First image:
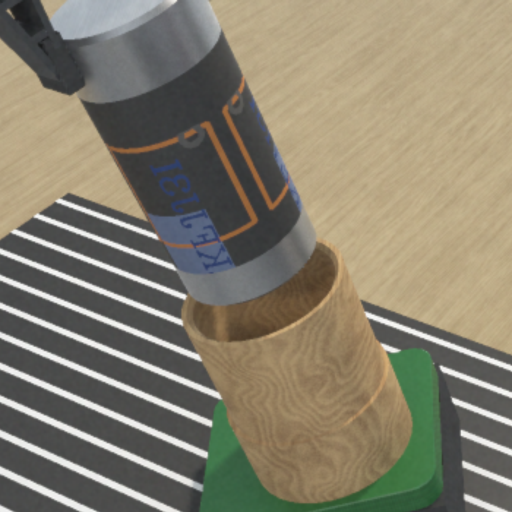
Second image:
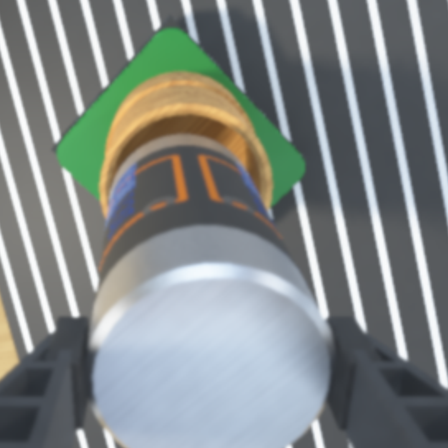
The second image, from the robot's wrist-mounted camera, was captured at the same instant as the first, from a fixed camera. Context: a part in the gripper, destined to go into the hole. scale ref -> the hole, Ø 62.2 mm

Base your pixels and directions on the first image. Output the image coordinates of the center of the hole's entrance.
[262, 288]
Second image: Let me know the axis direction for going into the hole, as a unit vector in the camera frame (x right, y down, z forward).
[0.00, -0.41, 0.91]
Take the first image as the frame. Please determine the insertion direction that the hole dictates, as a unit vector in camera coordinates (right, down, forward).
[0.28, 0.70, 0.65]
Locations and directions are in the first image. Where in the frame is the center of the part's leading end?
[252, 262]
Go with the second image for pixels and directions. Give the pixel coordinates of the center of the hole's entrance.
[186, 191]
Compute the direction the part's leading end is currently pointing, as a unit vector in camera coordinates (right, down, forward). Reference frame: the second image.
[-0.03, -0.44, 0.90]
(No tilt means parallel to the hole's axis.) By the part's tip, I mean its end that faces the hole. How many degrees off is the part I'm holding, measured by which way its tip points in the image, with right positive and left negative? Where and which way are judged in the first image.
2°
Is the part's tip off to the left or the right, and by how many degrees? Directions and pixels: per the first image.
The right, 2°
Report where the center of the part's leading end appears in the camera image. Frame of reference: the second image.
[181, 204]
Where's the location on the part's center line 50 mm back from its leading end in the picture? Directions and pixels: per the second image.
[190, 257]
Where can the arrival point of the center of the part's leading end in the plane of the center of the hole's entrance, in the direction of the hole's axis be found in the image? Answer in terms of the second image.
[180, 196]
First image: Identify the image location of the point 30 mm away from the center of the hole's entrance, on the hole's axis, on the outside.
[234, 229]
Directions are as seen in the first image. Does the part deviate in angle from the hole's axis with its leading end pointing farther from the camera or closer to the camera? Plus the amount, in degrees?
closer, 1°
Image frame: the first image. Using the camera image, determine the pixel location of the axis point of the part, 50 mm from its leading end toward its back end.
[200, 160]
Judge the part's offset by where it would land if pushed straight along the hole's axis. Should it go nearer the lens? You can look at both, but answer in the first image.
Yes
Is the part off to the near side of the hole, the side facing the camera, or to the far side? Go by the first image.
far
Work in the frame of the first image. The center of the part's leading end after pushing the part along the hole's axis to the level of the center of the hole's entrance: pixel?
[262, 284]
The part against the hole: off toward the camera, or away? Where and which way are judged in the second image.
away
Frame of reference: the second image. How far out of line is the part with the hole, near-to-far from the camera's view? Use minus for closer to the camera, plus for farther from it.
+1.8 mm
